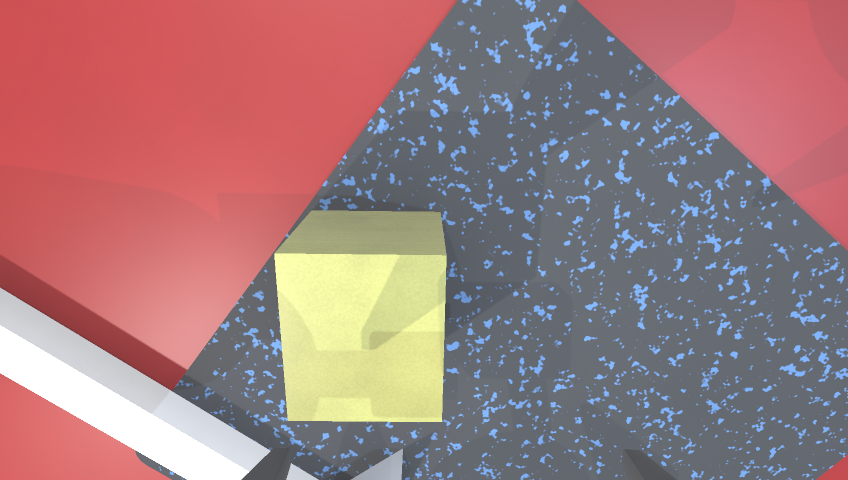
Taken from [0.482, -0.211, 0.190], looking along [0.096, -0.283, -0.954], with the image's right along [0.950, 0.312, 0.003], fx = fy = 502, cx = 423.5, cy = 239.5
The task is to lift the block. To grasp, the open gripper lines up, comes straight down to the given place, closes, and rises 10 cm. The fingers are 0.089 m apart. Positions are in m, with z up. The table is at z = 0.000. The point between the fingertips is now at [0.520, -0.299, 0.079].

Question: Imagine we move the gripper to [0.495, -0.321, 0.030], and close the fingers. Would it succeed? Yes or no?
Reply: Yes

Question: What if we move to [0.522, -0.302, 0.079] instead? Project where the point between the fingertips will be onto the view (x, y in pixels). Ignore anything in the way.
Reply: [461, 465]
